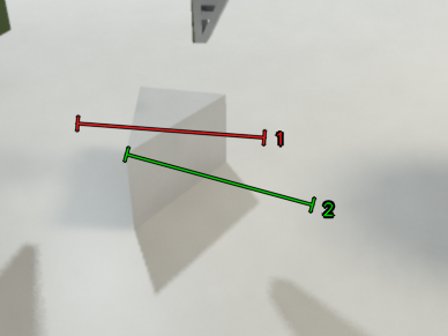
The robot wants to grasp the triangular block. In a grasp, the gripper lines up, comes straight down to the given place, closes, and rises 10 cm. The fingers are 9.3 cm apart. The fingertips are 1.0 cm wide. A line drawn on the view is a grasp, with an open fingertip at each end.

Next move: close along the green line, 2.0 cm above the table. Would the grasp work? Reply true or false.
true
